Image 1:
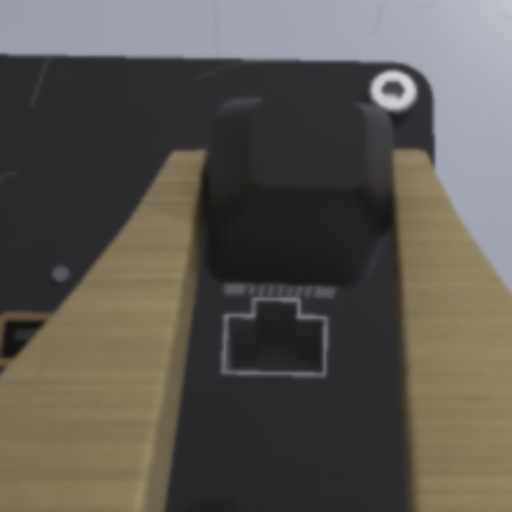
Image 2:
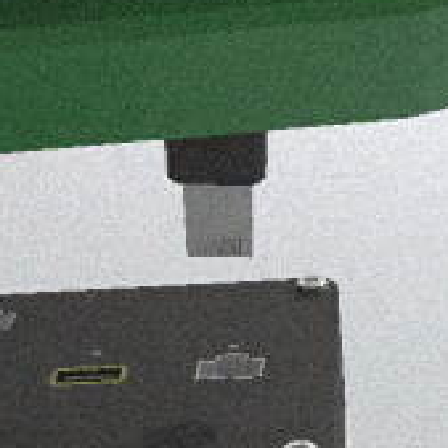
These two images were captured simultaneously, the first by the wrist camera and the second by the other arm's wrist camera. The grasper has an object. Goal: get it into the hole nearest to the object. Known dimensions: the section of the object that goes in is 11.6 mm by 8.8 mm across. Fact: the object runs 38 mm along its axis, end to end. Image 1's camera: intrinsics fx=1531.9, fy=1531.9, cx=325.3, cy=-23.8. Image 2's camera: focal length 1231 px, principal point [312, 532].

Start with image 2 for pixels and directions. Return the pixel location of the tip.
[221, 248]

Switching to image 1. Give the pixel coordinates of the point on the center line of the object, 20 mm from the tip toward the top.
[293, 208]

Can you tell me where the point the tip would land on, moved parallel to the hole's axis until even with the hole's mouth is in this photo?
[283, 343]

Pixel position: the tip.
[279, 266]

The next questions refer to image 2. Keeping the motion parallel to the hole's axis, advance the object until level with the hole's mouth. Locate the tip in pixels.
[235, 368]

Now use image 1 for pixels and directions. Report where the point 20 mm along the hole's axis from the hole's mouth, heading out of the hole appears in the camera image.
[271, 280]

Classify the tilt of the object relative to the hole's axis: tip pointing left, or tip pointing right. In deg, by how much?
left, 4.4 degrees

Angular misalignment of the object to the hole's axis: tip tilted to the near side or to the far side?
far side

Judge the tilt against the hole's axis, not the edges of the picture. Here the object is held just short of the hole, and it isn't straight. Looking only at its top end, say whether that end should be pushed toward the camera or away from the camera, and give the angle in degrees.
Away from the camera, 7.4°

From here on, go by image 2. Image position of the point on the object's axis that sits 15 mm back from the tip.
[218, 168]

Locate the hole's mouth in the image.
[230, 369]

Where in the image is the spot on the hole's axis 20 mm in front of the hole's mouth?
[217, 268]

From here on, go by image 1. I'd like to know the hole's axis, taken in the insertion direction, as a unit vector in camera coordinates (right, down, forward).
[-0.01, 0.55, 0.83]

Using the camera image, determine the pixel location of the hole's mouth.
[274, 344]
